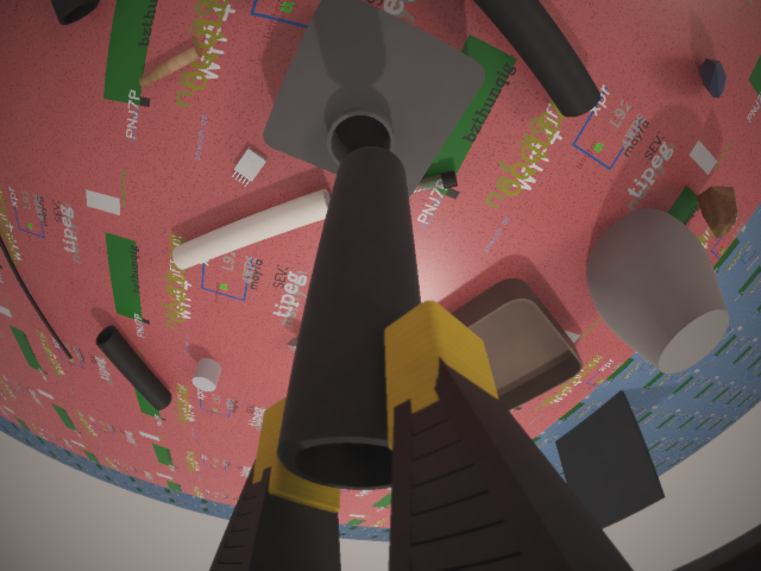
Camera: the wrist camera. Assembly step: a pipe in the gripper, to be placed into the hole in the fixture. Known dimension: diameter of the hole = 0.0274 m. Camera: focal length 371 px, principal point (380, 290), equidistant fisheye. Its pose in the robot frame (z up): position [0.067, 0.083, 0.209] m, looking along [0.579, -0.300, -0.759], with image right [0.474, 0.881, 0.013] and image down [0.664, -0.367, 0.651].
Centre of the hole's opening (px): (360, 143)
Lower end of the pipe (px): (371, 178)
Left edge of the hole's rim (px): (330, 142)
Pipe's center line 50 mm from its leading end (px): (366, 253)
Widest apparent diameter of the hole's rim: 60 px
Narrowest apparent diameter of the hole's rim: 55 px
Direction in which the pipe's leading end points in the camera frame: [0.01, -0.67, 0.75]
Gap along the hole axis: 30 mm
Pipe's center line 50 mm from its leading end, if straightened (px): (370, 250)
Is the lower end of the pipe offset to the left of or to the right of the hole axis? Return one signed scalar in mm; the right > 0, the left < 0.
5
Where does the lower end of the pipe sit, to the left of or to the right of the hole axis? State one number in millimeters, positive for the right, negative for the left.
5
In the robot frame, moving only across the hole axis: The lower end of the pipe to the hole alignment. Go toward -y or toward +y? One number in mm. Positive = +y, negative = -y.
-2
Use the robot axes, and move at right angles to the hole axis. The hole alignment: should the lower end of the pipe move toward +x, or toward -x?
-x
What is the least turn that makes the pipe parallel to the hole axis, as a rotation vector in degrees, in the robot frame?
[-1, 0, 0]
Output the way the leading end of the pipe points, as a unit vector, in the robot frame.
[-0.01, 0.03, -1.00]
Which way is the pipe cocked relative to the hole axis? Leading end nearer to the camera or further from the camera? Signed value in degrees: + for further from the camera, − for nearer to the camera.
-1
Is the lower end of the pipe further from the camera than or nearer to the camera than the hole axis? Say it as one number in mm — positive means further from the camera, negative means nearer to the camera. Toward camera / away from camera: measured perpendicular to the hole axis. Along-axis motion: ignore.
4
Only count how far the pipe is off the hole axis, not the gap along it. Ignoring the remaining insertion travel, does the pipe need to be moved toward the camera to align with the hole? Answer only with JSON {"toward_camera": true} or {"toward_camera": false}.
{"toward_camera": true}
